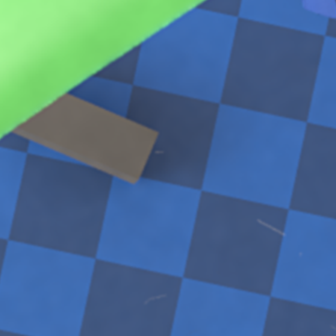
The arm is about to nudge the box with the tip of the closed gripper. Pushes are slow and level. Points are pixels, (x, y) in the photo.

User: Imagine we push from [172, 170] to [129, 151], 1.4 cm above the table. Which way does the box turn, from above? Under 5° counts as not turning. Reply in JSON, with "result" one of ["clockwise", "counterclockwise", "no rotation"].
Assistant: {"result": "no rotation"}
